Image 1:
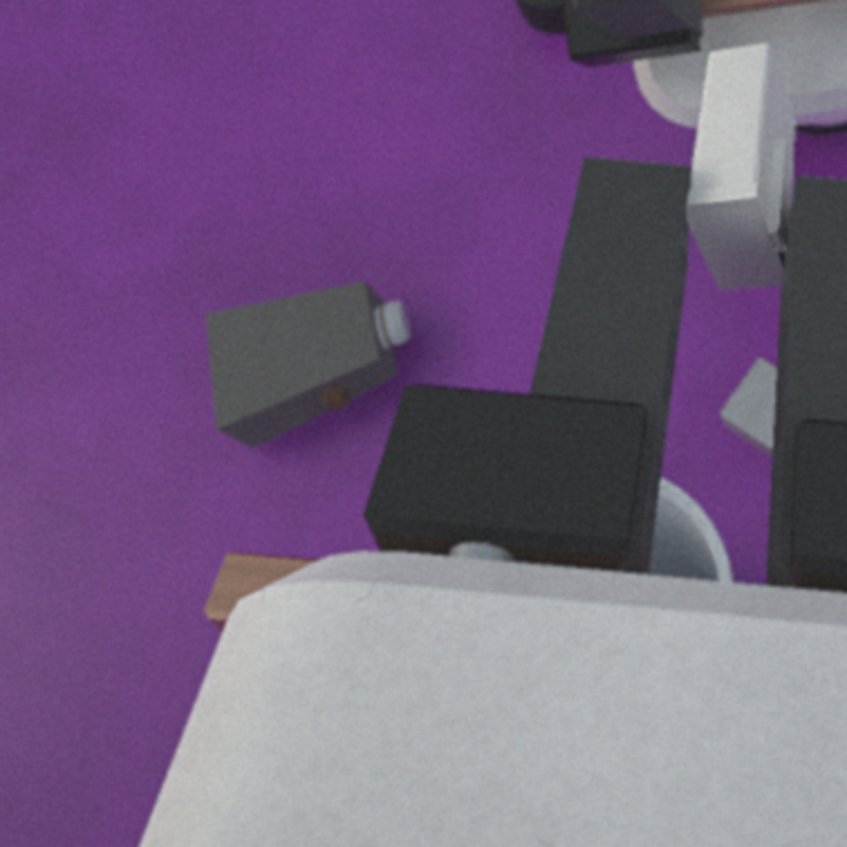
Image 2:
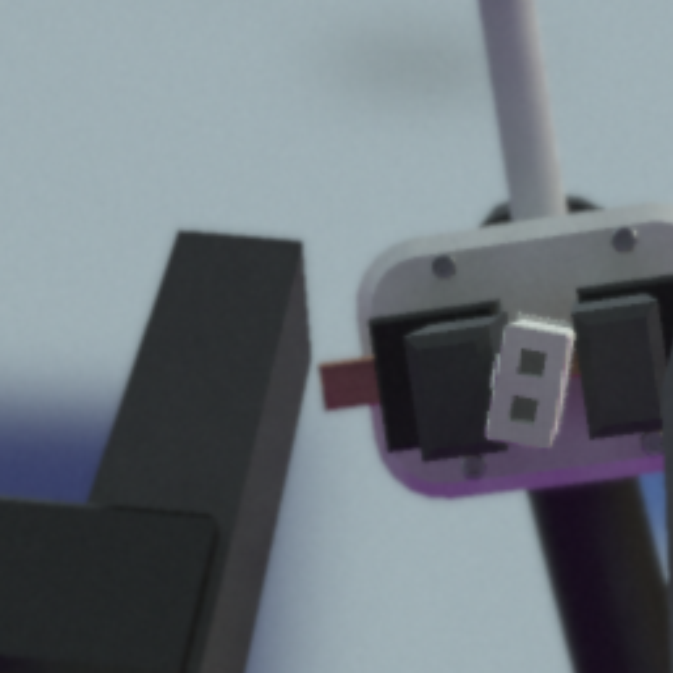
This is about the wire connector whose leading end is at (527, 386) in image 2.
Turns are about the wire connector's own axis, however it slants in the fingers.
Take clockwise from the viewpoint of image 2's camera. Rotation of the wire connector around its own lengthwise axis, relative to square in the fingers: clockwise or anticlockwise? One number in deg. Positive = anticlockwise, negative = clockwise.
-18.5
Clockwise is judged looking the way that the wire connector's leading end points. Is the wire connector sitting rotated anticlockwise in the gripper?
Yes
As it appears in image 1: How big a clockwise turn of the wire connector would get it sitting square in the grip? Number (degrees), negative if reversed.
18.5
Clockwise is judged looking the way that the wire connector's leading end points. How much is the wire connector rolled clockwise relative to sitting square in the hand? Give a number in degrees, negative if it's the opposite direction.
-18.5
